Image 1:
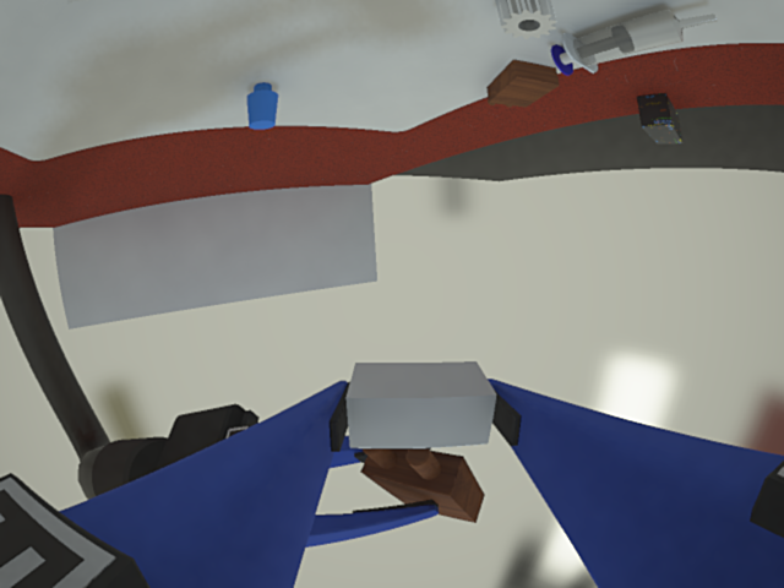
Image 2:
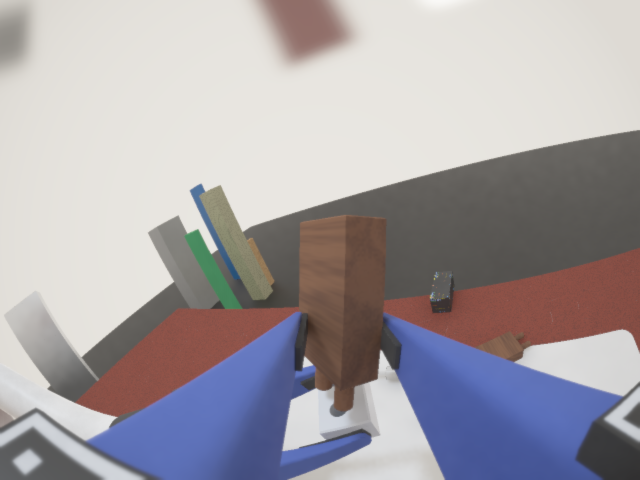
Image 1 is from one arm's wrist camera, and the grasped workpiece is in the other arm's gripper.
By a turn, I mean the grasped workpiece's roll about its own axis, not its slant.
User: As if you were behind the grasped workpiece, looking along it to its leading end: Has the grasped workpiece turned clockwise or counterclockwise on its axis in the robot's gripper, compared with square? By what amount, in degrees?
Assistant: Counterclockwise, 26°
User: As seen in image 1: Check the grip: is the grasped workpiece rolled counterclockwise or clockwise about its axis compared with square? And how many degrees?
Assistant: Clockwise, 26°
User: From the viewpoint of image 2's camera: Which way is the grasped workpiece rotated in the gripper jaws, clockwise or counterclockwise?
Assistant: Counterclockwise
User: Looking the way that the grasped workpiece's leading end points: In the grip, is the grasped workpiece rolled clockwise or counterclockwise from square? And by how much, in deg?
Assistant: Counterclockwise, 26°
